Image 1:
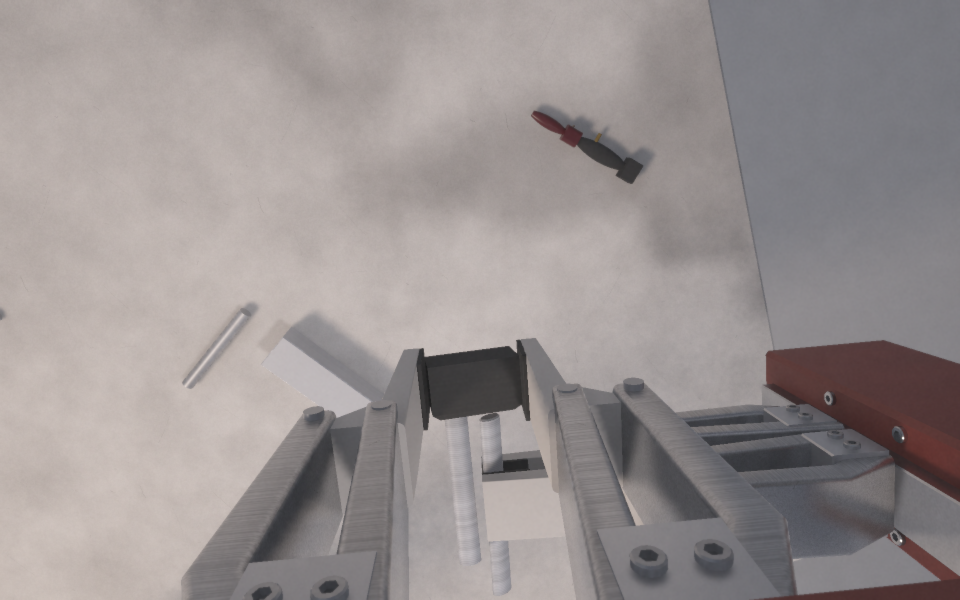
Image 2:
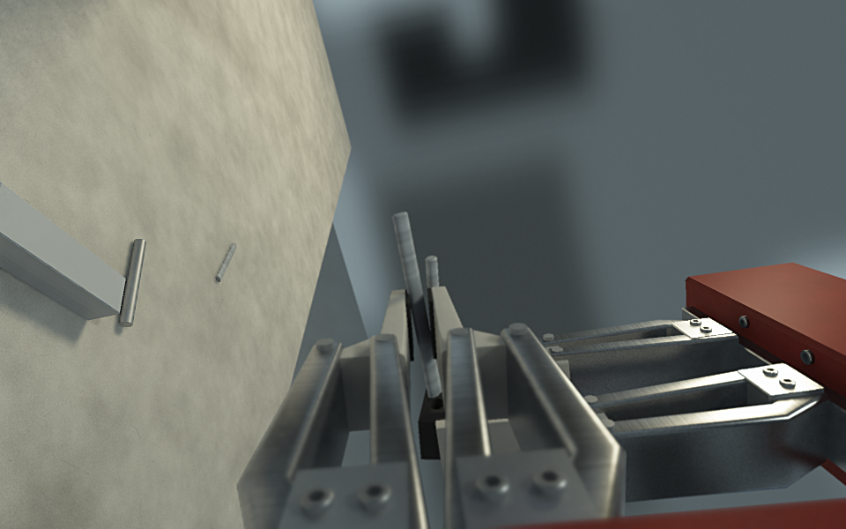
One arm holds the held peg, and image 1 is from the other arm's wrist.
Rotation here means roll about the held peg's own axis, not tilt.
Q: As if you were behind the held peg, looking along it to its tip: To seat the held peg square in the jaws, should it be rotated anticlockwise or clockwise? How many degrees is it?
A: 30° anticlockwise

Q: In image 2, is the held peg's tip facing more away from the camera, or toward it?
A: away

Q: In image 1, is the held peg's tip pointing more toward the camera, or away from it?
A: toward

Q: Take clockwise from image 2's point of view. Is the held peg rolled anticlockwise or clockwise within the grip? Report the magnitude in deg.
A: 30° clockwise
